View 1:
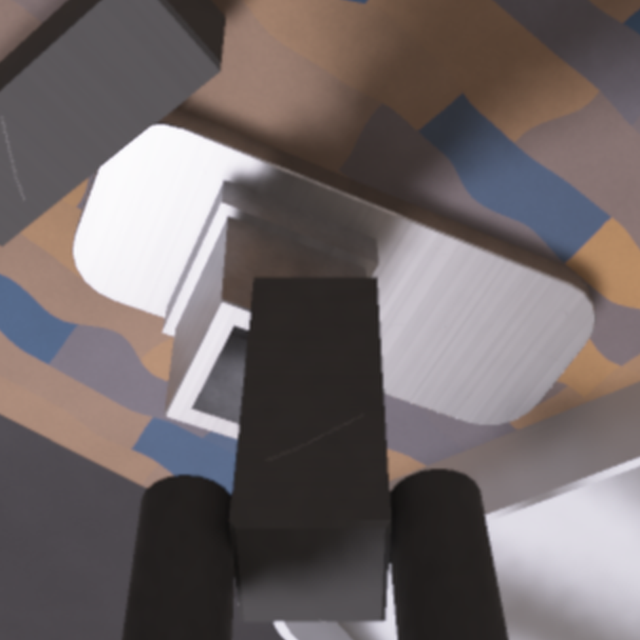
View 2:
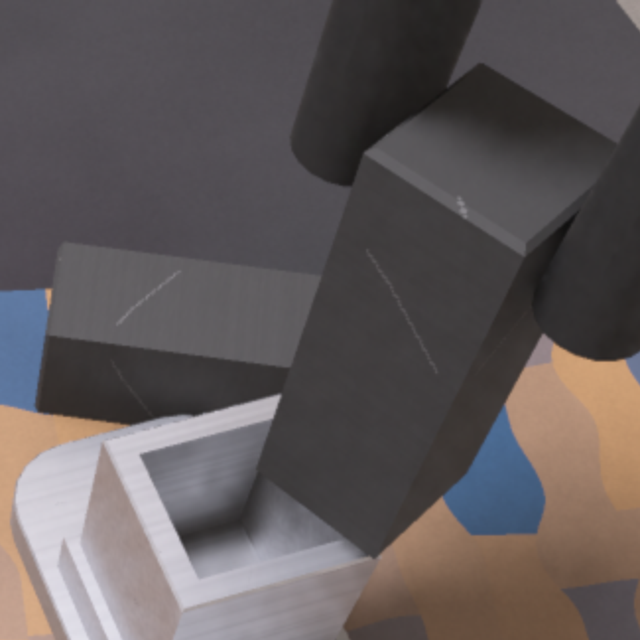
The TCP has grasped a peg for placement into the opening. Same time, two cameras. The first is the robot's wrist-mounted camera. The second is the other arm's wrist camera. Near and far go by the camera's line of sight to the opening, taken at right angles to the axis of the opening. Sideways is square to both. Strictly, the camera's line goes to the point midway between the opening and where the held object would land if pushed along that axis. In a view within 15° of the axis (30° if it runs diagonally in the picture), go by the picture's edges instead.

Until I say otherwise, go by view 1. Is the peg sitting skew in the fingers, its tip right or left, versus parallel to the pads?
right
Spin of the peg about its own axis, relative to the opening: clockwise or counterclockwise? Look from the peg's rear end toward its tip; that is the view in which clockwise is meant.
counterclockwise
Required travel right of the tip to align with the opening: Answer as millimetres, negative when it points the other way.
-9.0
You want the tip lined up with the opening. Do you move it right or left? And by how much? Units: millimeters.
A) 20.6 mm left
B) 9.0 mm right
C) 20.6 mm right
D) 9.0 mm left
D
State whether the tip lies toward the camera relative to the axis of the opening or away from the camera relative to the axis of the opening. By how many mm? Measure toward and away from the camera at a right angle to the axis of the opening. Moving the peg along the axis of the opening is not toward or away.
toward, 14.7 mm
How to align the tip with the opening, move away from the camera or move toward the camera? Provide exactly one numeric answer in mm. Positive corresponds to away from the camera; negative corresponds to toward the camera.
+14.7
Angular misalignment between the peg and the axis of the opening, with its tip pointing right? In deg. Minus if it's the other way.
+1.9
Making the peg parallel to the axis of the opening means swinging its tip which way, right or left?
left
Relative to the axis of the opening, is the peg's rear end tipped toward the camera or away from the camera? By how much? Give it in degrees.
toward, 0.9°
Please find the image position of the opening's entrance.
(266,386)
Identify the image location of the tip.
(316,324)
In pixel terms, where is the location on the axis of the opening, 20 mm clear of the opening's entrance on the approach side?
(264,463)
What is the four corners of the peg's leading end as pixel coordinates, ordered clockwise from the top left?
(258,278), (372,278), (370,367), (264,367)
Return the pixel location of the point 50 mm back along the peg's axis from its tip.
(312,540)
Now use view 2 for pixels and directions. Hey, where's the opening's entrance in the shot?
(239,495)
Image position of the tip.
(359,475)
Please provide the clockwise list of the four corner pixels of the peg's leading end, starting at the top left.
(262,473), (348,399), (456,477), (371,556)
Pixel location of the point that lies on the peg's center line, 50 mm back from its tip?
(482,197)
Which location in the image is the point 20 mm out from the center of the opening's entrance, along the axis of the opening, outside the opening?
(273,406)
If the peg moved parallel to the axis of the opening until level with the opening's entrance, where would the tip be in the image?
(358,477)
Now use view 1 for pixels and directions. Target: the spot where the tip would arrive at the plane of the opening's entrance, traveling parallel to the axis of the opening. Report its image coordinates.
(316,322)
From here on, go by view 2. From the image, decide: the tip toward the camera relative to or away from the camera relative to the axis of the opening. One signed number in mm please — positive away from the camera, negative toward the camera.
+10.2
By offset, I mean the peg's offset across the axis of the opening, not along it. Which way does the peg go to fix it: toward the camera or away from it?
Toward the camera, 10.2 mm.
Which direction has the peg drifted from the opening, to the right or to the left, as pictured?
It has drifted to the right.
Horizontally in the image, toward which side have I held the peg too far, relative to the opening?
The right.
